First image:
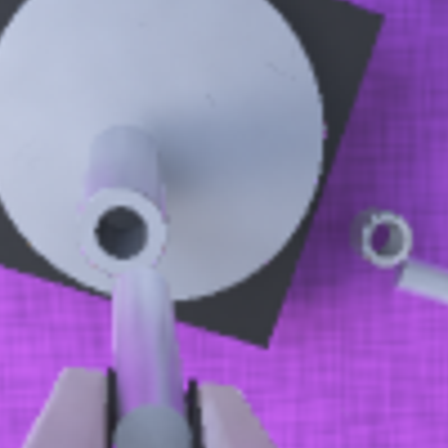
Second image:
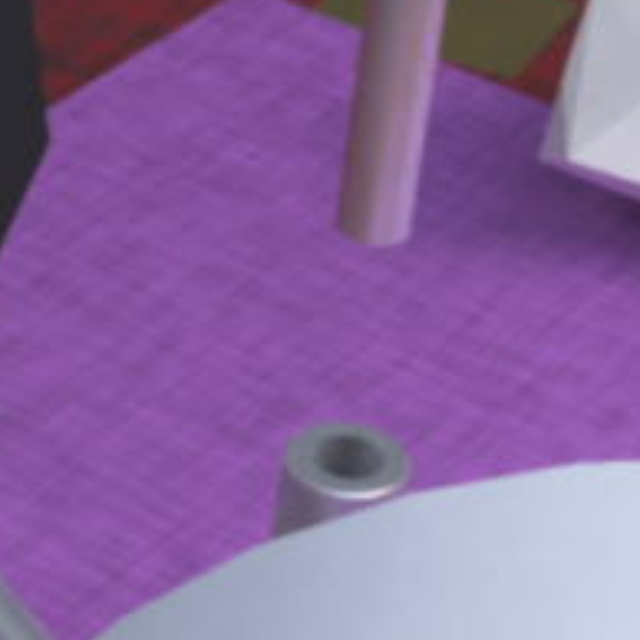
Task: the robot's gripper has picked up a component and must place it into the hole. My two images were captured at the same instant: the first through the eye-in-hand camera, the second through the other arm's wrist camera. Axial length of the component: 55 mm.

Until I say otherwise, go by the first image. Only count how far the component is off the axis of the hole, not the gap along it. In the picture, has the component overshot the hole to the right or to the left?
It has overshot to the right.

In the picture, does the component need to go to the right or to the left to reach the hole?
It needs to go to the left.

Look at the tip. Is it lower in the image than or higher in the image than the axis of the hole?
lower

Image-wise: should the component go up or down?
Up

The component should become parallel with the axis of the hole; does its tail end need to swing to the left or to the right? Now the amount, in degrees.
left, 1°

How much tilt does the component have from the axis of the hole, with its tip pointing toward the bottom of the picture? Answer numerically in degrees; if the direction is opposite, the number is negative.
0
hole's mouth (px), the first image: (122, 233)
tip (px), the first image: (141, 296)
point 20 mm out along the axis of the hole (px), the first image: (120, 266)
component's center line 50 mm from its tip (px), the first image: (152, 423)
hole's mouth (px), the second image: (347, 457)
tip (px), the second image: (372, 226)
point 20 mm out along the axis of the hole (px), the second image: (372, 316)
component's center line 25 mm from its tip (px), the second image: (400, 32)
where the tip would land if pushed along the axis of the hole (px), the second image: (335, 440)
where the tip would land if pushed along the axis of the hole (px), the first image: (141, 242)
